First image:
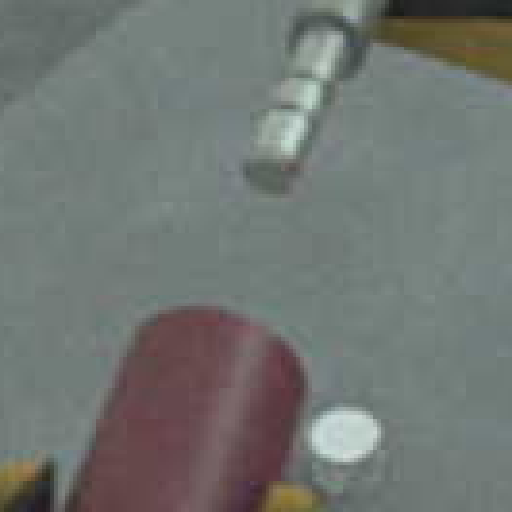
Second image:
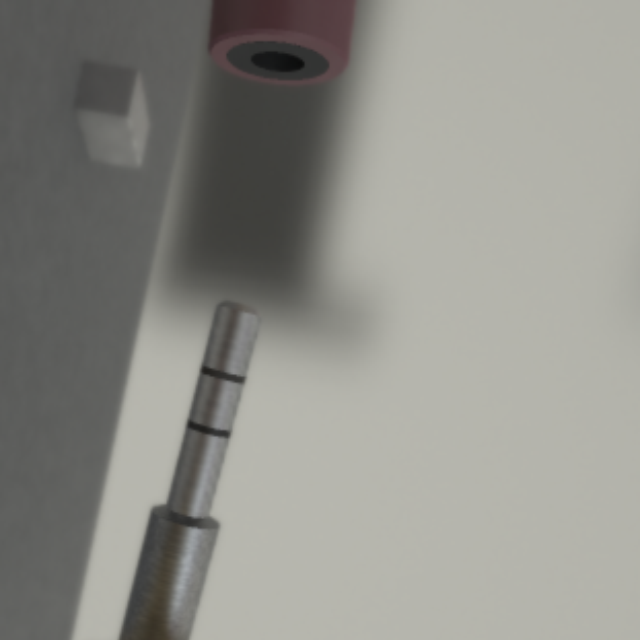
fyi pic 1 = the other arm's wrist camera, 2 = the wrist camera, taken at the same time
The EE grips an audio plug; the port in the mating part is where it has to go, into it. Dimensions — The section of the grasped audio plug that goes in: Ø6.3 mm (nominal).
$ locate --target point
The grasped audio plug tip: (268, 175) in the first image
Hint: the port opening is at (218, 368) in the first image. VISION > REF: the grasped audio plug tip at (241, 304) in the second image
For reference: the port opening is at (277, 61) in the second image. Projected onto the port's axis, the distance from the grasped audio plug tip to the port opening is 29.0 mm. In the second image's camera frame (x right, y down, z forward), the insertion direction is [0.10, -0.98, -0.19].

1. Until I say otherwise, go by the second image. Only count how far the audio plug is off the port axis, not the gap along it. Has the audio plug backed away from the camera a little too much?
Yes

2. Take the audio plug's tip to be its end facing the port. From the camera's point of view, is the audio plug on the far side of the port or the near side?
The far side

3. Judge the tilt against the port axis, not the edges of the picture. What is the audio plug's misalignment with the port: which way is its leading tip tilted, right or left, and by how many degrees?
Right, 9 degrees

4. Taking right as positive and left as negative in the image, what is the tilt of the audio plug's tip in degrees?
9°

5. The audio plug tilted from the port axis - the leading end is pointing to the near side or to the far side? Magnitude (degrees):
1° to the near side

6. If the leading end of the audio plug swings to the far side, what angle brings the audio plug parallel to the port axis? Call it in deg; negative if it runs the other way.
1

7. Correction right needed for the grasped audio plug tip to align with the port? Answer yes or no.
yes
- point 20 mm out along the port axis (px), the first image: (268, 222)
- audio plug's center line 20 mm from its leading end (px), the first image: (308, 85)
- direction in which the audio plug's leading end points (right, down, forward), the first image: [-0.25, 0.56, -0.79]
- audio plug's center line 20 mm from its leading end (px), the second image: (203, 448)
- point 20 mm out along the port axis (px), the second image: (259, 232)
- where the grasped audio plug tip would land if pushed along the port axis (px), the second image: (266, 67)
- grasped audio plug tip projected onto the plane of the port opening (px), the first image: (197, 377)
